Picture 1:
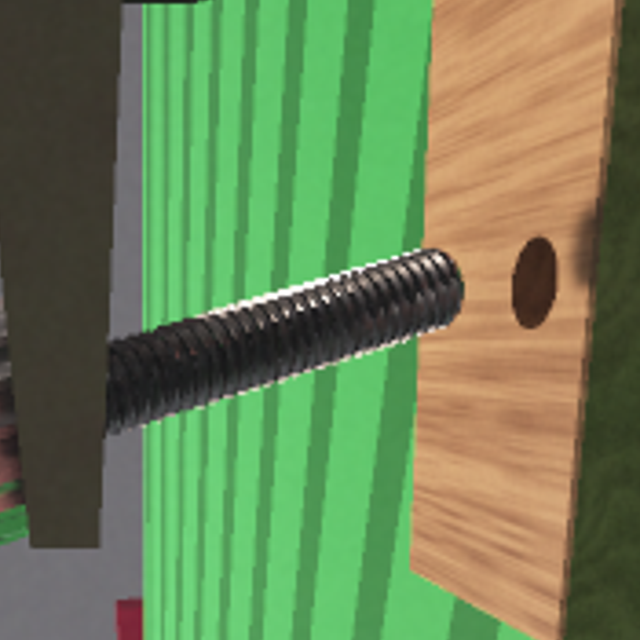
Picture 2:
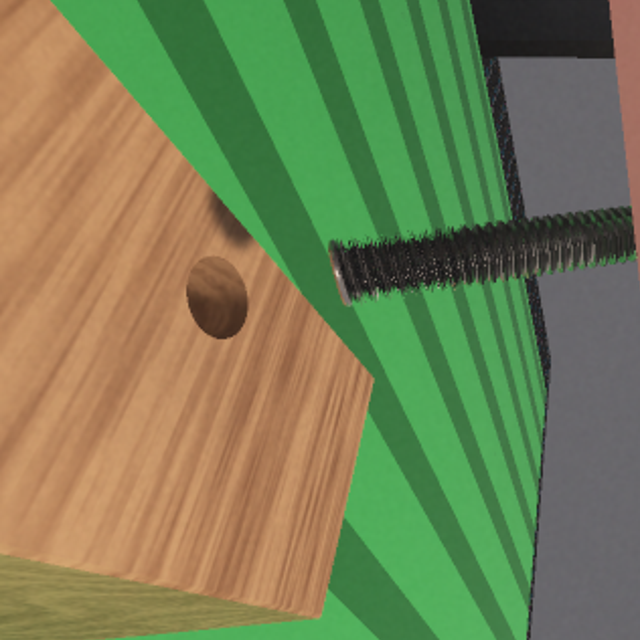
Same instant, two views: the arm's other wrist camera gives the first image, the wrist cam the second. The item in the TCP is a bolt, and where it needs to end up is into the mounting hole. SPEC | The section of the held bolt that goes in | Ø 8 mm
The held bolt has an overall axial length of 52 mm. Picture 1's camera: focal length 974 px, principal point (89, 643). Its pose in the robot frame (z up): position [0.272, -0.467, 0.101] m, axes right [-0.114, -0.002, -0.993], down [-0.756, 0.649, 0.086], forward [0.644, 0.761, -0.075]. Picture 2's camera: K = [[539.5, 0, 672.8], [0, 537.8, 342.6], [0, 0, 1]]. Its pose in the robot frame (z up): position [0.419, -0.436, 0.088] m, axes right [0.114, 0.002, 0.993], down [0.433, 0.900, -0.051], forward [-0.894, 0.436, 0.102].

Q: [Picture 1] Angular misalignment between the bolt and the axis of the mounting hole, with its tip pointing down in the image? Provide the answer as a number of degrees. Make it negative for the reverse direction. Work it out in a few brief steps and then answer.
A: Tip at (436, 287)
30 mm back along its center line: (177, 368)
If it were straight, that would be at (136, 306)
The difference has a component of 61.8 px down in the image
At about 11.28 px/mm, that's 61.8 / 11.28 = 5.5 mm
Its back end leans asin(5.5 / 30) = 11° that way, so its tip points up in the image
So: -11
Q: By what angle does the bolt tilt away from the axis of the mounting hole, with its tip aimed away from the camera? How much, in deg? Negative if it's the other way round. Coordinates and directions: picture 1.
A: +19
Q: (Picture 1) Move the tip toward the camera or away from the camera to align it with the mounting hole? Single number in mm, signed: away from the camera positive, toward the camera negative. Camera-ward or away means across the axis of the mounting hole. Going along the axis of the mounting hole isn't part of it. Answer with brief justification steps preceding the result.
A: Picture 1: tip at (436, 287), mounting hole at (533, 283)
Picture 2: tip at (336, 273), mounting hole at (219, 297)
Let g be the gap along the axis, d the offset away from picture 1's camera, and s the offset downward in picture 1
s ≈ -0.2 mm
In picture 1 it looks 8.7 mm out along the axis: 0.88 g + 0.48 d = 8.7
In picture 2 it looks 10.4 mm out along the axis: 0.83 g - 0.36 d + 0.43 s = 10.4
Solving: g = 11.4 mm, d = -2.8 mm
So: +2.8
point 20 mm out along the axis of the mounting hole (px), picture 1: (343, 295)
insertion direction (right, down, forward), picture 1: [0.99, -0.09, 0.08]
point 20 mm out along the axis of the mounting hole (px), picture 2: (412, 290)
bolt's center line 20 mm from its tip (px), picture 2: (515, 249)
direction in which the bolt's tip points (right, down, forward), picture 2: [-0.88, 0.21, -0.42]
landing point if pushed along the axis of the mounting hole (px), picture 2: (227, 277)
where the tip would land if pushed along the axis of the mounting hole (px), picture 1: (548, 281)
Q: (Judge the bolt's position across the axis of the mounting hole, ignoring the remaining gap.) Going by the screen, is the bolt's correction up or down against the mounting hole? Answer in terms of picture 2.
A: The correction is down on the screen.
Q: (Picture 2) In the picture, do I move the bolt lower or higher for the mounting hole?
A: Move it lower in the picture.
